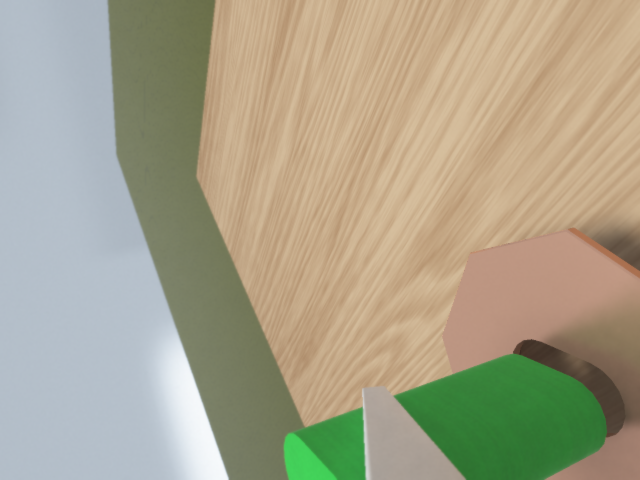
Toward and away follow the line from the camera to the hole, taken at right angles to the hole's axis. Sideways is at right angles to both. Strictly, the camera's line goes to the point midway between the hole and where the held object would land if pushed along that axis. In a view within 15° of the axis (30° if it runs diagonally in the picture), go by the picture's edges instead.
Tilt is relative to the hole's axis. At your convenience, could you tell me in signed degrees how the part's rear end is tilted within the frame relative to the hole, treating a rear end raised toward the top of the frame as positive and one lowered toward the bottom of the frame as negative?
+2°
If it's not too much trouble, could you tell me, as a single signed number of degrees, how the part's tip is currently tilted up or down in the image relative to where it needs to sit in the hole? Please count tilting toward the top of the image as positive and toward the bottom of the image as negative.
-2°
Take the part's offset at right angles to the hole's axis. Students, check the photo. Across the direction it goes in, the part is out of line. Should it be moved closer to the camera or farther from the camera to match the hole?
Farther
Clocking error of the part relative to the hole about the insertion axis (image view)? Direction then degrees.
CCW 3 deg
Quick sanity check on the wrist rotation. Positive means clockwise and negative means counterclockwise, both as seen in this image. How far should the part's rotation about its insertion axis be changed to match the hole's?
3°
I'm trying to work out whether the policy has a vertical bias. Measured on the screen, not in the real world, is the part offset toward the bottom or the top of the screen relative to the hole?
Bottom
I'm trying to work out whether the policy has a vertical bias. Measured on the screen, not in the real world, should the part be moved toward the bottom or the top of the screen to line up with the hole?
Top
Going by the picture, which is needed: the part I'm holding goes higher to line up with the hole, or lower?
higher
